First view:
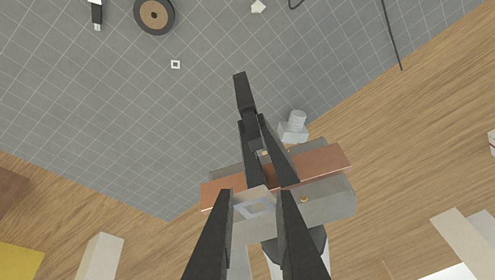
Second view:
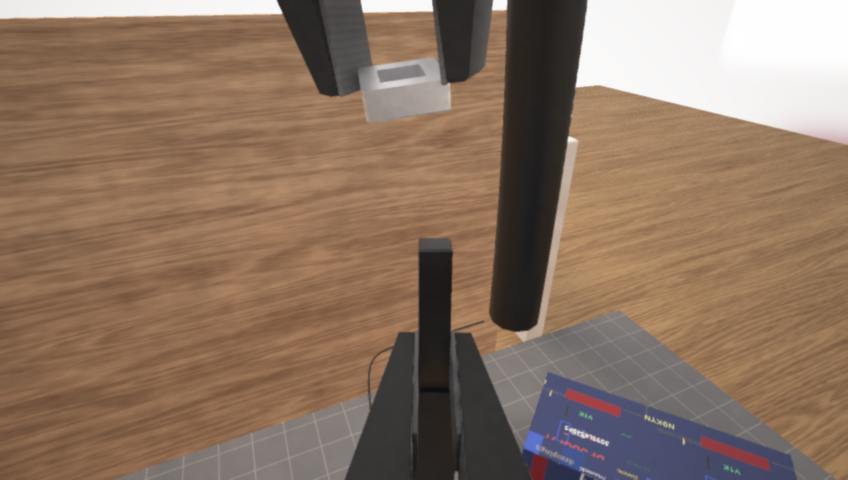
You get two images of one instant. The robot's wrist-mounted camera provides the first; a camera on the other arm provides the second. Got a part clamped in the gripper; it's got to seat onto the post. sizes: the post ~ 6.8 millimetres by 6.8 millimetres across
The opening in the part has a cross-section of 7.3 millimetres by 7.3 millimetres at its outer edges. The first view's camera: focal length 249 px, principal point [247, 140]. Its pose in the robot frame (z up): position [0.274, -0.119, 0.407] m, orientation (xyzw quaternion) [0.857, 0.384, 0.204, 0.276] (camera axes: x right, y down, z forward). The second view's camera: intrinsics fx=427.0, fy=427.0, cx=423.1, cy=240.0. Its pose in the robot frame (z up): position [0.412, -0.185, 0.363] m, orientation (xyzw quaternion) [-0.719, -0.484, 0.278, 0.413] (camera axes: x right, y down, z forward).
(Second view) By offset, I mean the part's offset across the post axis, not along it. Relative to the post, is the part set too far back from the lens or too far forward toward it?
Too far forward toward the lens, 4.7 mm.

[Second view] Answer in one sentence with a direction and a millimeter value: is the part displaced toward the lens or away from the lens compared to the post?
It is displaced 4.7 mm toward the lens.

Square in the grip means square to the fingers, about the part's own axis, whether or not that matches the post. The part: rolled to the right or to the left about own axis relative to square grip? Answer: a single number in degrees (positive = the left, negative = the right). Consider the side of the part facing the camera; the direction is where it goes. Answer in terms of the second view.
-25

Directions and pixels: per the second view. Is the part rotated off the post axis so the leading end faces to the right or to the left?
right

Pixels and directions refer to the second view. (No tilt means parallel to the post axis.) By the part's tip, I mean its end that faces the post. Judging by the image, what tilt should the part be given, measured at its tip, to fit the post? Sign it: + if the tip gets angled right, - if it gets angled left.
-6°

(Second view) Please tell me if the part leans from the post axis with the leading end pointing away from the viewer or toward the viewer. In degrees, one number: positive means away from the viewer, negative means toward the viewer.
15

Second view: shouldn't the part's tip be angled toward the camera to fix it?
yes

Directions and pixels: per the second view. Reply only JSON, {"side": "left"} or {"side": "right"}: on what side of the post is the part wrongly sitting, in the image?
{"side": "left"}

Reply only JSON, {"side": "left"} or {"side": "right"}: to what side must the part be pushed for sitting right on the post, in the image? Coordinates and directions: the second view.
{"side": "right"}

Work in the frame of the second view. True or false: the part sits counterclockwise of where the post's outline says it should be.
True.

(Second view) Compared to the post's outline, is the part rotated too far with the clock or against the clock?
against

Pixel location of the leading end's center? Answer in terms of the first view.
[254, 196]

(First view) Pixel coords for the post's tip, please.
[256, 145]

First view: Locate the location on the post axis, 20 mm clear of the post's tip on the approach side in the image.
[262, 171]

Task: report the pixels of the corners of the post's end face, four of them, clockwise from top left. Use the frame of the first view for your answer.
[248, 142], [260, 138], [263, 148], [252, 151]

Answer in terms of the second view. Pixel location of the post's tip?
[435, 243]

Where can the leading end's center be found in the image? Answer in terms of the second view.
[404, 103]

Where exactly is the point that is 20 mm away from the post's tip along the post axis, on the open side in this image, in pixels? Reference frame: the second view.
[436, 143]

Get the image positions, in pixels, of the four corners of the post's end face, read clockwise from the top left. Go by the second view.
[420, 237], [448, 237], [450, 248], [420, 248]

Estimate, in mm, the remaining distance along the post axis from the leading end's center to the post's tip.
27.4 mm

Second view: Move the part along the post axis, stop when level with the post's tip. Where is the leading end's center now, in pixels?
[406, 252]

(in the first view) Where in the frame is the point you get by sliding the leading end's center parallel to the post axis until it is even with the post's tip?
[247, 156]
